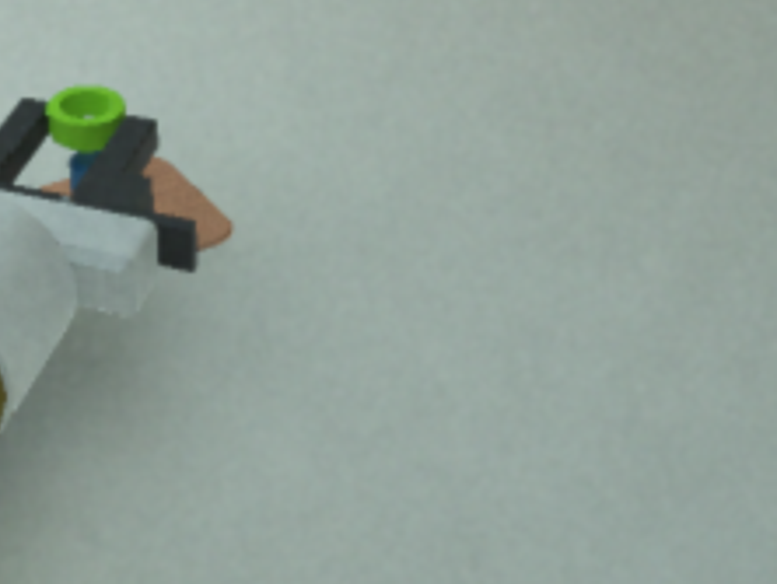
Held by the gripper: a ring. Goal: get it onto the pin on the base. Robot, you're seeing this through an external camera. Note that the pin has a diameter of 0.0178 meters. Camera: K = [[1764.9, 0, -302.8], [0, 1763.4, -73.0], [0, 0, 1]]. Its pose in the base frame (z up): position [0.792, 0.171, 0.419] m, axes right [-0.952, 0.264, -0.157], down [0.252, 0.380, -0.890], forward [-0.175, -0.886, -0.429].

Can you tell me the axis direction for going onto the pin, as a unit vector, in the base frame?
[0.00, 0.00, -1.00]
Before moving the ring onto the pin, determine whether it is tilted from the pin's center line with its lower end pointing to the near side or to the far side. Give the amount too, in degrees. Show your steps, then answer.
If it were straight, the ring would be seen about 57° from end-on
It's seen about 58° from end-on
Its tail end leans 58 - 57 = 1° to the far side, so its lower end points to the near side
Final answer: 1° to the near side
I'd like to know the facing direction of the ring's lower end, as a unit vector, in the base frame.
[0.01, 0.01, -1.00]
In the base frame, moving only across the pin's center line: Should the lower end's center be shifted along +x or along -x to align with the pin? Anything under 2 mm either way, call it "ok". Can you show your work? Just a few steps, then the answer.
Move right ≈ 0.8 mm, along [-0.91, 0.41, 0.00]
Move to the far side ≈ -0.4 mm, along [-0.41, -0.91, 0.00]
x: 0.8 × -0.91 + -0.4 × -0.41 = -0.6 mm
Final answer: ok
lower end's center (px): [87, 131]
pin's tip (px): [92, 156]
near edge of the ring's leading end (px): [89, 152]
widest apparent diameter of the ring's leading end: 77 px
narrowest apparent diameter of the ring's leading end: 40 px
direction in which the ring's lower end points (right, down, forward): [0.15, 0.90, 0.41]
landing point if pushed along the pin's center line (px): [89, 155]
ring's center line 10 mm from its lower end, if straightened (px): [86, 109]
